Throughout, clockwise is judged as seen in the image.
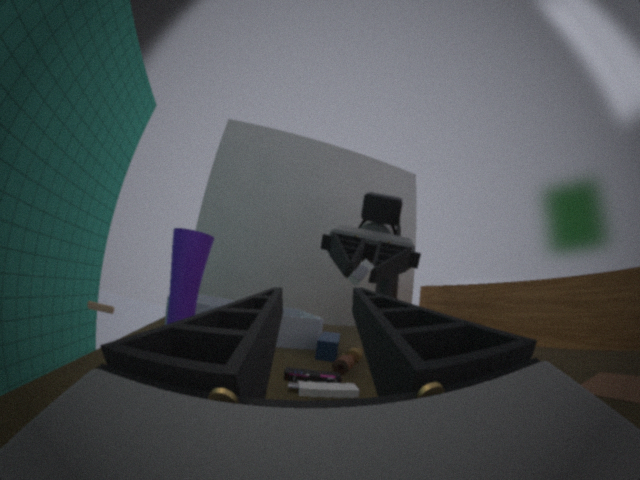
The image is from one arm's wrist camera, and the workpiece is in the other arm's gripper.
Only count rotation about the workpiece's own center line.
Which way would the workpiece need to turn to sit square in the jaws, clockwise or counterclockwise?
counterclockwise
